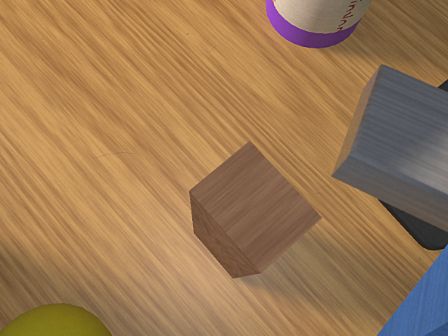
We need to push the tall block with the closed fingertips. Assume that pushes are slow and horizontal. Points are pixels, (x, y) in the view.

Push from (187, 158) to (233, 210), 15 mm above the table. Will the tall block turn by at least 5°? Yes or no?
Yes
